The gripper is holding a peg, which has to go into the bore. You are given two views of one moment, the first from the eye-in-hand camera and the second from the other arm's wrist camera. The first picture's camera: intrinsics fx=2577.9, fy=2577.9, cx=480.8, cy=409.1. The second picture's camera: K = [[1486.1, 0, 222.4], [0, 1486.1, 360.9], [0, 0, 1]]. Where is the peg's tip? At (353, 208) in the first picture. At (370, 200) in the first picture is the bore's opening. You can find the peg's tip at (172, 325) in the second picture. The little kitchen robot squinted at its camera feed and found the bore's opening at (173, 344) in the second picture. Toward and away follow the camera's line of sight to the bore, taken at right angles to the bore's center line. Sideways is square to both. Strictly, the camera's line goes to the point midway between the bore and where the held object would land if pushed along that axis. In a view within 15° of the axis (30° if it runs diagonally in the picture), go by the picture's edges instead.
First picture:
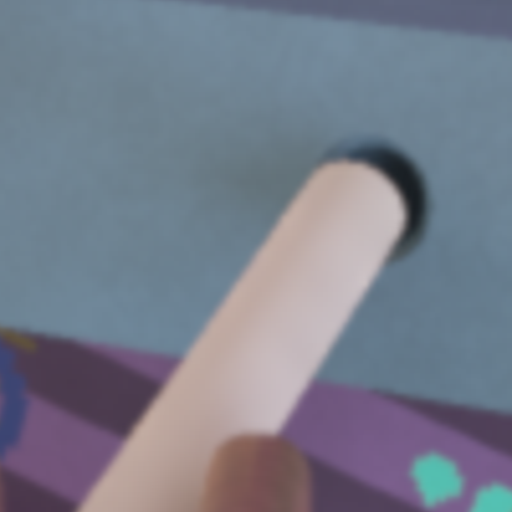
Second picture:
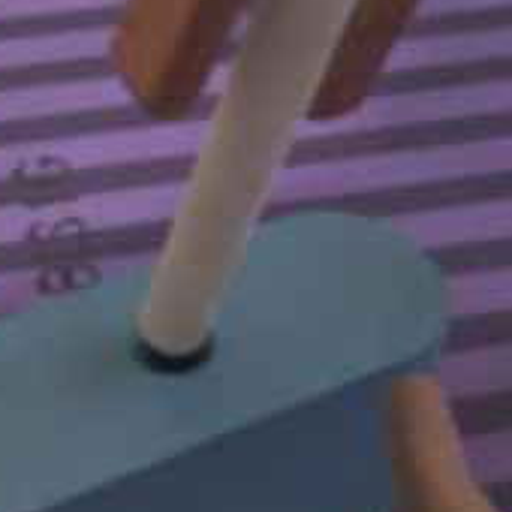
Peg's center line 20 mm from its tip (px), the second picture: (225, 196)
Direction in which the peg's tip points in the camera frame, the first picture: [0.28, -0.55, 0.79]
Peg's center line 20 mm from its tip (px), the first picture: (239, 382)
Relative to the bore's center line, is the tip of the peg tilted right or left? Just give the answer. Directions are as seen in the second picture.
Left
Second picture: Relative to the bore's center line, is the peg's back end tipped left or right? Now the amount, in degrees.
13° right
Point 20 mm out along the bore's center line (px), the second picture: (171, 177)
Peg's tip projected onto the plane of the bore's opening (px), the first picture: (370, 200)
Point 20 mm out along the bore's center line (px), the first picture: (225, 267)
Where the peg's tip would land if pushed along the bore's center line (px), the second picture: (173, 344)
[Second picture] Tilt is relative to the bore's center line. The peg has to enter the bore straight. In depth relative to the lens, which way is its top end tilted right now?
Toward the lens
